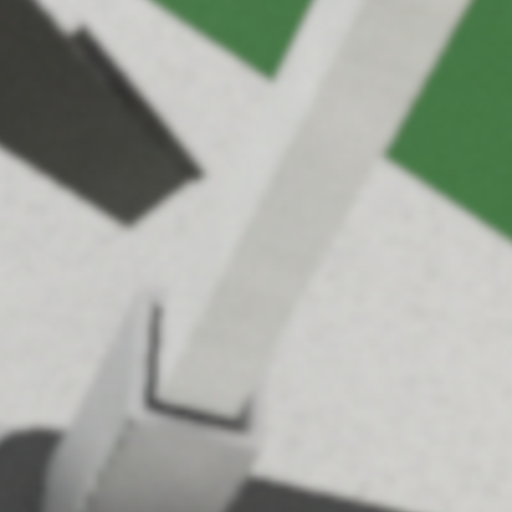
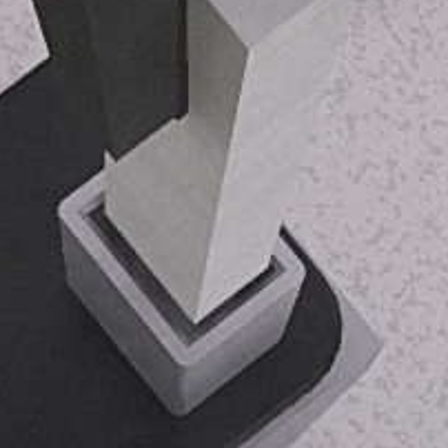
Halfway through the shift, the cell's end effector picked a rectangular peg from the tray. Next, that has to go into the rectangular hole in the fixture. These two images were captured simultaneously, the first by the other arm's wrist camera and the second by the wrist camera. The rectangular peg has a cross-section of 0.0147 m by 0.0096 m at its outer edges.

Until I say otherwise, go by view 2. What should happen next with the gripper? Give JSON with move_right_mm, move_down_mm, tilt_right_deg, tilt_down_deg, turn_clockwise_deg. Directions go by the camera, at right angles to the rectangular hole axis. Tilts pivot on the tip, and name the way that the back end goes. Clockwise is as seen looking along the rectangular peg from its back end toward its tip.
{"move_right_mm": -0.4, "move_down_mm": 0.0, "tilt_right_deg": 0, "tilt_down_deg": 0, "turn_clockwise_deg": 0}
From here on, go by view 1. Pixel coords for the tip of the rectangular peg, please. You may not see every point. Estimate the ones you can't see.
(199, 361)
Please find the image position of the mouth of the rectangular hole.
(201, 364)
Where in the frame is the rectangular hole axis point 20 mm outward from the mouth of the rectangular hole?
(261, 254)
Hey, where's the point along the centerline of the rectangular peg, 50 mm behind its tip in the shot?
(357, 61)
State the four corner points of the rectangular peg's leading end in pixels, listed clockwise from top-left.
(163, 306), (239, 325), (236, 417), (156, 398)
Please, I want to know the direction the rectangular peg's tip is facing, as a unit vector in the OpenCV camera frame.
[-0.44, 0.66, 0.60]
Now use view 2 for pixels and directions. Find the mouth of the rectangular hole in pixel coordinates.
(182, 240)
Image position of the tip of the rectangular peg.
(186, 240)
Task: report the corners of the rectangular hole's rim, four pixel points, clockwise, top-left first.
(87, 212), (175, 144), (276, 269), (188, 338)
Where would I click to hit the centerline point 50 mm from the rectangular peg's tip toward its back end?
(206, 107)
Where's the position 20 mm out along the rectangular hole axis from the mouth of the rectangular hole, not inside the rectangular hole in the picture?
(187, 195)
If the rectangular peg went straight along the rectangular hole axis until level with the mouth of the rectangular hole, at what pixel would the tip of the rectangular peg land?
(186, 240)
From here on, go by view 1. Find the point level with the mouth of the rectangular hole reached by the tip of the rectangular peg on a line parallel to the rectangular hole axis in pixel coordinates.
(198, 362)
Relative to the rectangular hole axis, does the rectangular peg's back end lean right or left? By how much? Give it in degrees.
0°
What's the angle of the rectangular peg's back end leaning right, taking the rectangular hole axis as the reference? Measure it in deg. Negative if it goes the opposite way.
0
